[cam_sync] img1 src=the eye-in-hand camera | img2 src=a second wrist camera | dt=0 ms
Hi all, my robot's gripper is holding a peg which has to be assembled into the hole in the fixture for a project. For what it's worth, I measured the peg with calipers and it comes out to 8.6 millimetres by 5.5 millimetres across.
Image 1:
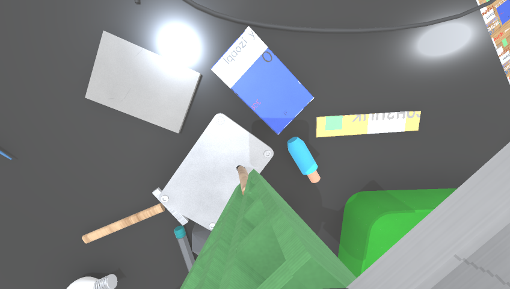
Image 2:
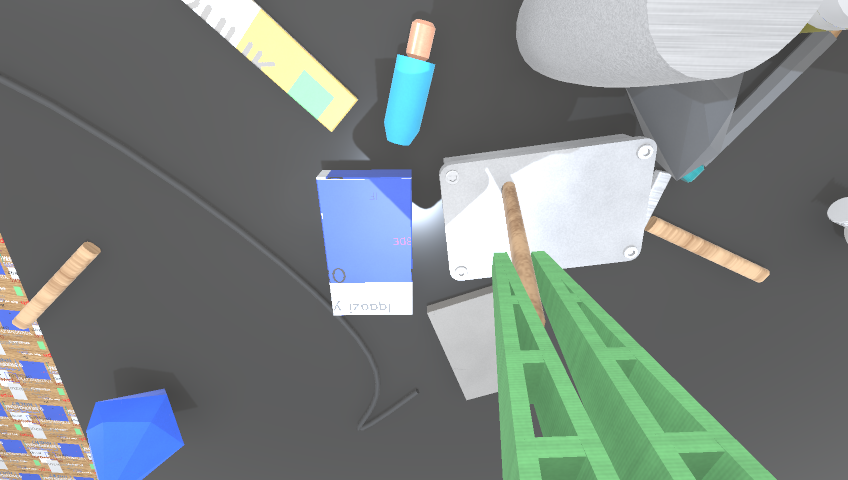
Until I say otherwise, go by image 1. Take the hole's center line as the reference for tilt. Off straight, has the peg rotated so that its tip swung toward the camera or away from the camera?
Away from the camera

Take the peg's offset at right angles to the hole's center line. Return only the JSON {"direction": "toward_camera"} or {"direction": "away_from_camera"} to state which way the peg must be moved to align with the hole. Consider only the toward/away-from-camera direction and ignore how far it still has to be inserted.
{"direction": "toward_camera"}

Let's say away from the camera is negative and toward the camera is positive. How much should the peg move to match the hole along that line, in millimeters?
+1 mm
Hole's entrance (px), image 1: (241, 169)
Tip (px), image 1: (242, 170)
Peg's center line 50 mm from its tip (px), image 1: (246, 181)
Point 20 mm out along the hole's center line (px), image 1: (242, 178)
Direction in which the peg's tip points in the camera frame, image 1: [-0.08, -0.04, 1.00]
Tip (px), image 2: (508, 190)
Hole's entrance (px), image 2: (508, 191)
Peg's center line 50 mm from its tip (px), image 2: (521, 258)
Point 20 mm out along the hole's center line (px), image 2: (520, 207)
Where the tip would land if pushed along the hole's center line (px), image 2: (508, 189)
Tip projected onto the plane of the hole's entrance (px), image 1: (242, 169)

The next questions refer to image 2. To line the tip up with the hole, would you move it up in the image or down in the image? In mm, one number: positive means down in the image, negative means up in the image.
1

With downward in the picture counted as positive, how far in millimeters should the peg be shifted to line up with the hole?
+1 mm
